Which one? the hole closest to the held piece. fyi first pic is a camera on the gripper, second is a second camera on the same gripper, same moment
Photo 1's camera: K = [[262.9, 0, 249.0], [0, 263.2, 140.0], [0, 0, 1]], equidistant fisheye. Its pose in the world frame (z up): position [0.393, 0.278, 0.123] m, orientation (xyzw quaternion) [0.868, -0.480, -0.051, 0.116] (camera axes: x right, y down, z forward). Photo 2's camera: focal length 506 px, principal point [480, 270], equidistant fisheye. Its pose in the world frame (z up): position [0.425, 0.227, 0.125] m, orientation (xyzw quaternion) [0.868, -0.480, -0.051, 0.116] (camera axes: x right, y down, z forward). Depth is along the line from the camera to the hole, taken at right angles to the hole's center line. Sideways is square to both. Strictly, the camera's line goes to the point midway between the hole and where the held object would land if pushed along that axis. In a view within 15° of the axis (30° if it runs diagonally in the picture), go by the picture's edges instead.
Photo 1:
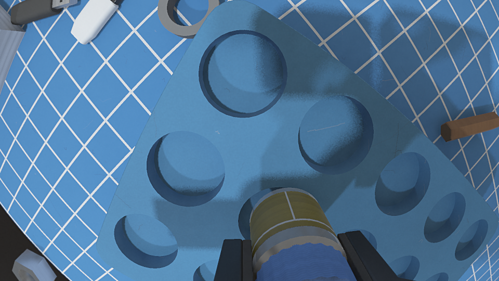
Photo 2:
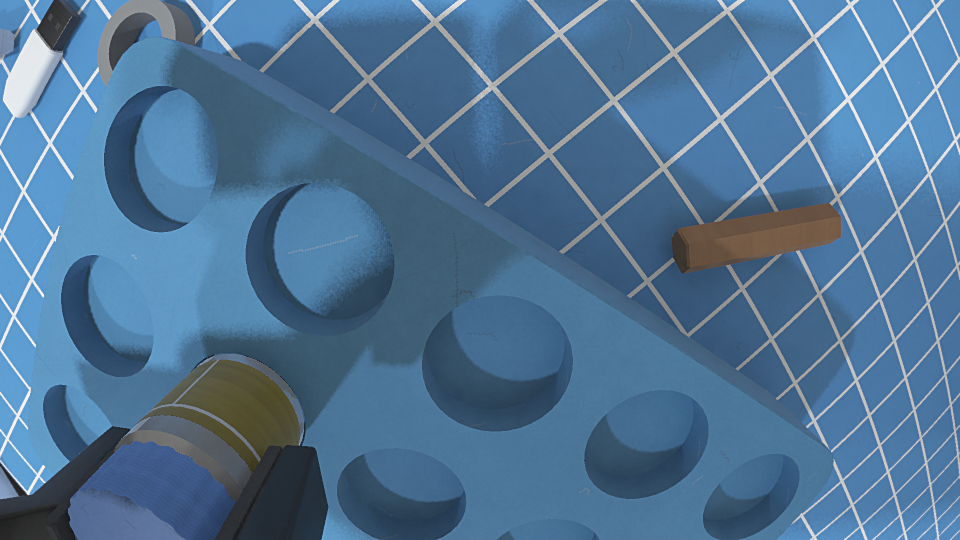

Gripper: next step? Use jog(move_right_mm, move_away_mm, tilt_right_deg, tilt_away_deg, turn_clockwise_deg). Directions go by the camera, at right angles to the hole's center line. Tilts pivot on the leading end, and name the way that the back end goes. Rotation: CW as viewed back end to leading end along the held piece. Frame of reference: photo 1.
jog(-3.7, 2.5, 0, 0, 0)
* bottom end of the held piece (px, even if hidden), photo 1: [285, 217]
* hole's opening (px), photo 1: [276, 221]
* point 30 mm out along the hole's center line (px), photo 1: [287, 275]
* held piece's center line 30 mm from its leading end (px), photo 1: [300, 273]
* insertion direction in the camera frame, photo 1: [-0.02, -0.25, 0.97]
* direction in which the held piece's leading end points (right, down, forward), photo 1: [-0.02, -0.25, 0.97]
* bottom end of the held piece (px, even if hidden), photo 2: [247, 408]
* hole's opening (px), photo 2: [242, 414]
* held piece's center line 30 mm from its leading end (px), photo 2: [180, 498]
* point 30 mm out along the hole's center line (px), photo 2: [179, 501]
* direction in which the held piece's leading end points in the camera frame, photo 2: [-0.02, -0.25, 0.97]
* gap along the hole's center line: 2.9 mm
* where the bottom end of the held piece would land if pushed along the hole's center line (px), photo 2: [252, 401]
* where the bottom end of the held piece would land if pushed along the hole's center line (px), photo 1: [284, 213]
